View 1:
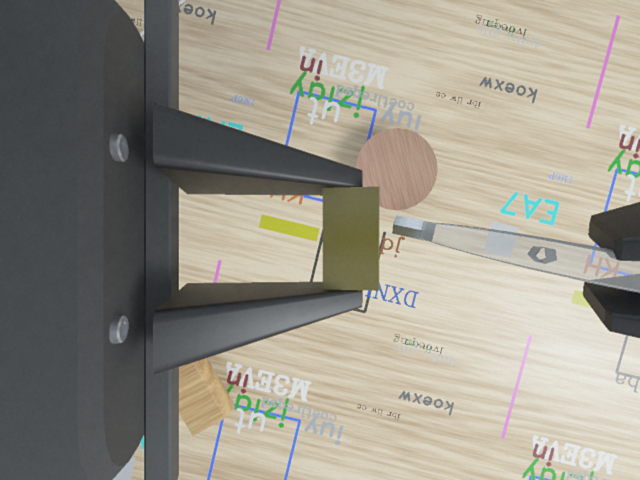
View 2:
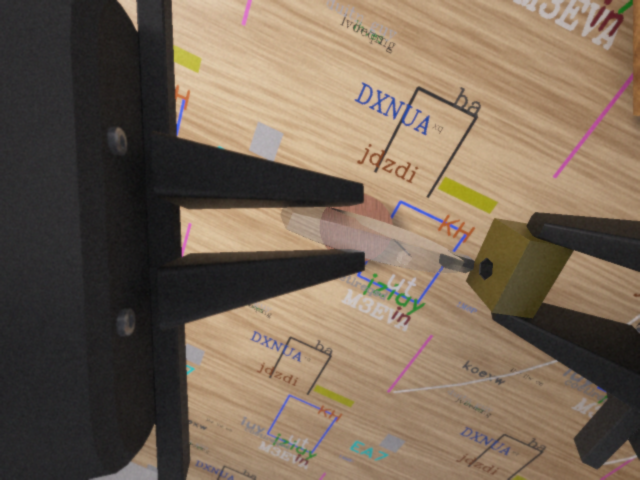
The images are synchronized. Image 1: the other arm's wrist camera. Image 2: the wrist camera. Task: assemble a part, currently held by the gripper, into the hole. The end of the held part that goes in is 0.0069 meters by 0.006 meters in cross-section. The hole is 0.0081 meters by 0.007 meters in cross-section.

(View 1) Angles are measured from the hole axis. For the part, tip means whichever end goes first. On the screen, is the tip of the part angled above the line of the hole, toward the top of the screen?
Yes

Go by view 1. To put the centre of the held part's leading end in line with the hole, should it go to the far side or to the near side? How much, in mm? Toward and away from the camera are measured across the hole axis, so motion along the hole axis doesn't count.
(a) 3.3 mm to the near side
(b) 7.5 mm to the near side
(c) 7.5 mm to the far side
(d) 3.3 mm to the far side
a

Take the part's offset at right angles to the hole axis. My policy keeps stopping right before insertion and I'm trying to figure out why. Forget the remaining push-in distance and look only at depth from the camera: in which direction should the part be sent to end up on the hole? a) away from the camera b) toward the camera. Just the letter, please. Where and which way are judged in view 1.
b

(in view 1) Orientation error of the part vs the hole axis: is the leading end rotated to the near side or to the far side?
far side

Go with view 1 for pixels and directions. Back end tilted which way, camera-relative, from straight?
Toward the camera.
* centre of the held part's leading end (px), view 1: [395, 224]
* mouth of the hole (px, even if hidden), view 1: [378, 227]
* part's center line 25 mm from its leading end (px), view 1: [479, 242]
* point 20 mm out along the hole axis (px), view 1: [444, 227]
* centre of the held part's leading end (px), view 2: [467, 264]
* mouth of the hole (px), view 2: [485, 268]
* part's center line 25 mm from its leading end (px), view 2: [420, 251]
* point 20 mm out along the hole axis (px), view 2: [435, 261]
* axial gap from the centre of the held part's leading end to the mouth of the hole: 5.4 mm
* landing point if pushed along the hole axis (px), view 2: [480, 266]
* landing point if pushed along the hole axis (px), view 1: [378, 224]
